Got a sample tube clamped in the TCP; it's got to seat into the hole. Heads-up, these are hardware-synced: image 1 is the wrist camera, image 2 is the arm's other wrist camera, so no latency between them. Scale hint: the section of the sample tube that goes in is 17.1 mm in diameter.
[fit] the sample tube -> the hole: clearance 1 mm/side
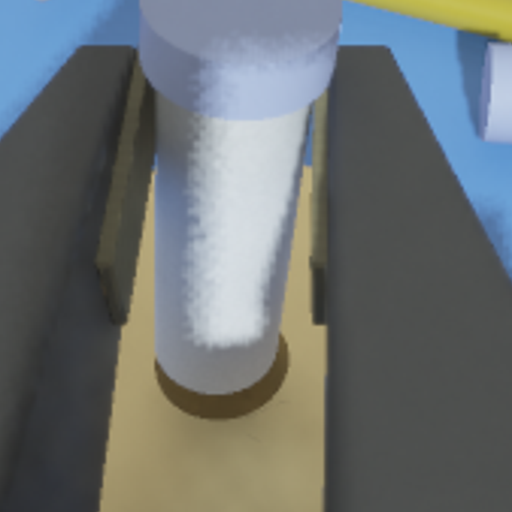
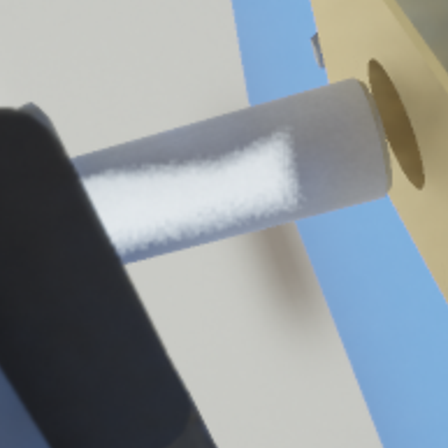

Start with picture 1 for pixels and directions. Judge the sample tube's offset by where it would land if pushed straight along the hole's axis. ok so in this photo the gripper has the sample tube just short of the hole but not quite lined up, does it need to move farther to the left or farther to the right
farther to the right

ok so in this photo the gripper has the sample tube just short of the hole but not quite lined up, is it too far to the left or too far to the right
too far to the left

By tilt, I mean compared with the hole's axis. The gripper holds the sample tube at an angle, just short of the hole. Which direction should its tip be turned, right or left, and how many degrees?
Right, 6 degrees

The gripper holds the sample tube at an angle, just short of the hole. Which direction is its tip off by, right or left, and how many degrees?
Left, 6 degrees

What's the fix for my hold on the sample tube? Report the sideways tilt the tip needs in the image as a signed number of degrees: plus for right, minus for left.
6°
